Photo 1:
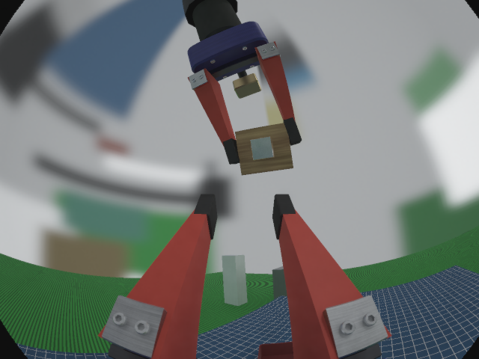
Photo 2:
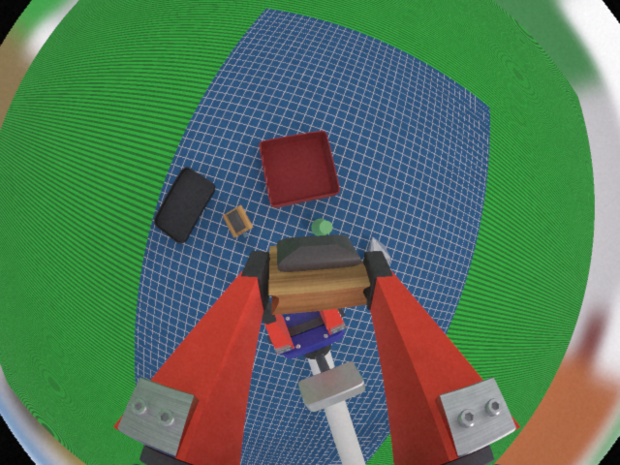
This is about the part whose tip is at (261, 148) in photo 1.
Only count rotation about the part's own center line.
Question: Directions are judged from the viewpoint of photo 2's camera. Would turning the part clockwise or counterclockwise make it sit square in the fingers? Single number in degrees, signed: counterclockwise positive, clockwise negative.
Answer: -9.5
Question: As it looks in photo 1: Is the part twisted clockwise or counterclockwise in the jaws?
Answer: Clockwise
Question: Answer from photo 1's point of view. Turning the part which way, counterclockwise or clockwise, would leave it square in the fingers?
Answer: Counterclockwise
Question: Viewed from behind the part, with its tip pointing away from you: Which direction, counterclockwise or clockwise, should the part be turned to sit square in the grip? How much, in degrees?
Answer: 9.5 degrees clockwise
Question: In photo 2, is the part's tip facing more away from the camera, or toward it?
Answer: Away
